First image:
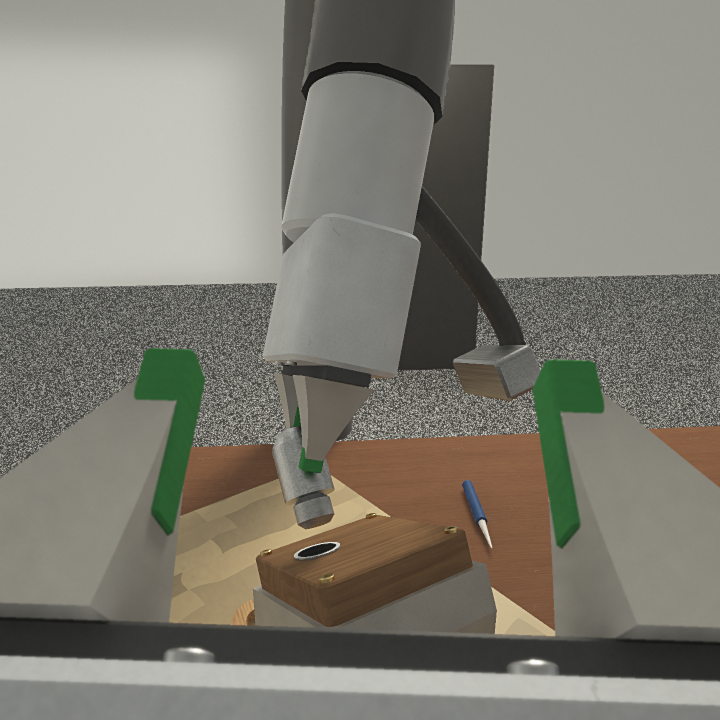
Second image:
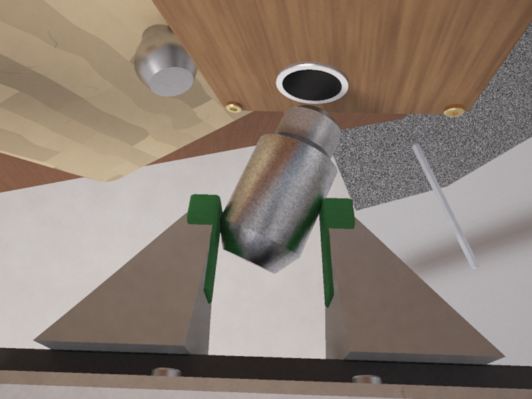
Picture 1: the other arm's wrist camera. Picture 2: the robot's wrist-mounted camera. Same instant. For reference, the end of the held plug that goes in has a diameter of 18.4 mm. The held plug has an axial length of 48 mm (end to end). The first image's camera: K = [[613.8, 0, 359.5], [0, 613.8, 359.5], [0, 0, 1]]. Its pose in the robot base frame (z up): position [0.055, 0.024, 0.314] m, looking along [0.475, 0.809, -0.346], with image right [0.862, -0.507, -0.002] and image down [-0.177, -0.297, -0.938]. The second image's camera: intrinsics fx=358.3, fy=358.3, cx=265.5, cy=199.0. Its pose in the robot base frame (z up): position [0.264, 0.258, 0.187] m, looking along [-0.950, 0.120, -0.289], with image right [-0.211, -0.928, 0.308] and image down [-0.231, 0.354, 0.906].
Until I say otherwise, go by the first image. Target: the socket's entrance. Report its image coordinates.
(317, 549)
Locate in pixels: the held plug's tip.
(317, 525)
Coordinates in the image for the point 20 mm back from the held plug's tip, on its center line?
(306, 484)
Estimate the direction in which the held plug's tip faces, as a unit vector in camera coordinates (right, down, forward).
[0.29, 0.90, -0.33]
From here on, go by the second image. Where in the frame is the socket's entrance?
(311, 86)
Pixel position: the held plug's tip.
(316, 117)
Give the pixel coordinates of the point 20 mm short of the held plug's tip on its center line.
(289, 174)
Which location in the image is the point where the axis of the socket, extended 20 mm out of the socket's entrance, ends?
(305, 145)
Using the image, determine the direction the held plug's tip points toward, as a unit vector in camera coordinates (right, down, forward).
[0.42, -0.89, 0.19]
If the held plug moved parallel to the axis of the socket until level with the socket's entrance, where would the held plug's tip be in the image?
(319, 82)
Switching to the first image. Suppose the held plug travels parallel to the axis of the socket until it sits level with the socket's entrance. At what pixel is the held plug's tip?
(323, 549)
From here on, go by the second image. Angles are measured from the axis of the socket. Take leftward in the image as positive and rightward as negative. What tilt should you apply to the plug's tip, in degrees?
18°
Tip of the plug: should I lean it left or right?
Left.
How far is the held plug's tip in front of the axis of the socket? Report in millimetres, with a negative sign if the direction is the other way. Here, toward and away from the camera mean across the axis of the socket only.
2
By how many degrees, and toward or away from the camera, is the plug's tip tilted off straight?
2 degrees, away from the camera.
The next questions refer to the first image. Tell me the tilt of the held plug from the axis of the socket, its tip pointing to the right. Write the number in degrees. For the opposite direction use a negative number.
2
